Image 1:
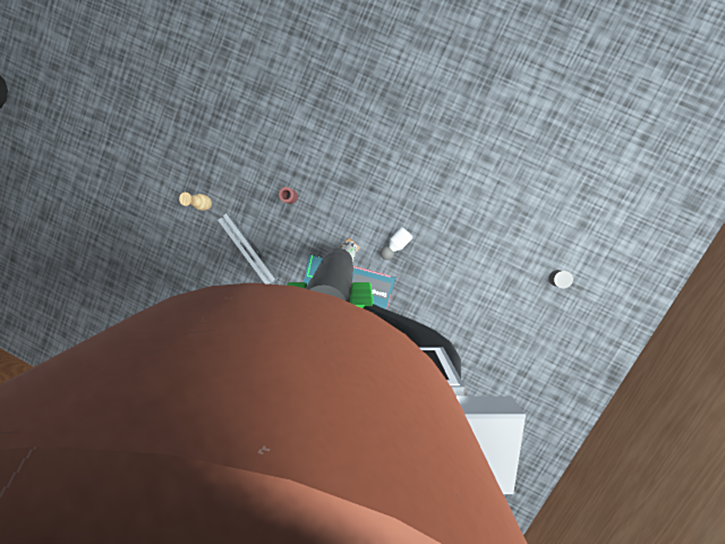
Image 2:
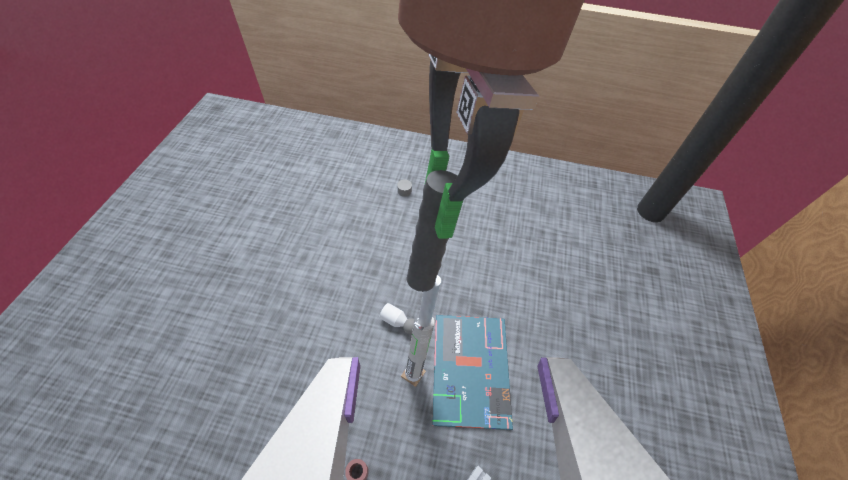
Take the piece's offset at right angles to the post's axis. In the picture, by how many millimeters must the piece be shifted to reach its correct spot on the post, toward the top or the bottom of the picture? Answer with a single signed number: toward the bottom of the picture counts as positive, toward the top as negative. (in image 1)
+9.1 mm
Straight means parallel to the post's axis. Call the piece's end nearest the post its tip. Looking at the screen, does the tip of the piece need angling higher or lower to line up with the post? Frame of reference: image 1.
Lower
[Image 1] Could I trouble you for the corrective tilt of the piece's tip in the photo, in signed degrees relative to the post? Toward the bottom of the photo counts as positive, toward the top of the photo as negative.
+3°
